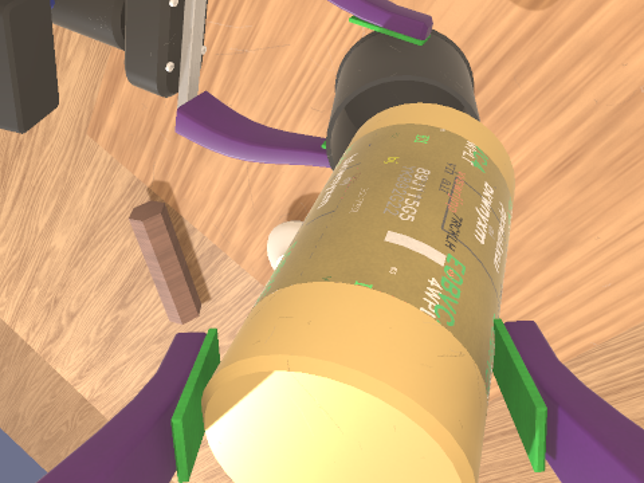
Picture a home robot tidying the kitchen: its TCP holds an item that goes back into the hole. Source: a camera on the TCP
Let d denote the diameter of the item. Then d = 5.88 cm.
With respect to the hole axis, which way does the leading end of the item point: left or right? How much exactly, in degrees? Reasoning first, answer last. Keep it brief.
Leading end at [428, 176]
50 mm back along its center line: [395, 270]
If it were straight, that would be at [434, 273]
The difference has a component of 38.3 px left
At about 3.59 px/mm, that's 38.3 / 3.59 = 10.7 mm
Its rear end leans asin(10.7 / 50) = 12° that way, so its leading end points right
So: 12 degrees right
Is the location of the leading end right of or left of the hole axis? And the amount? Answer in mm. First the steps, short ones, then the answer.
Leading end at [428, 176], hole at [403, 147]
Gap along the axis ≈ 36.6 mm
Pushed straight in, it lands at [424, 127]
Its miss has a component of 21.9 px right
Scale that way ≈ 2.5 px/mm
Offset = 21.9 / 2.5 = 8.8 mm
So: 8.8 mm right
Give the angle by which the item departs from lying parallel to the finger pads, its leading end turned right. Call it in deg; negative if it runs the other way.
+18
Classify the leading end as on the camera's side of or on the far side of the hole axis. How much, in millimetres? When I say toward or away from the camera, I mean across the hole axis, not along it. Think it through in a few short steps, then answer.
Leading end at [428, 176], hole at [403, 147]
Gap along the axis ≈ 36.6 mm
Pushed straight in, it lands at [424, 127]
Its miss has a component of 19.5 px towards the camera
Scale that way ≈ 2.17 px/mm
Offset = 19.5 / 2.17 = 9.0 mm
So: 9.0 mm to the camera's side
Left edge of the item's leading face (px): [352, 170]
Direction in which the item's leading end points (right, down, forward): [0.30, -0.50, 0.81]
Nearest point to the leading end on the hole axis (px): [403, 198]
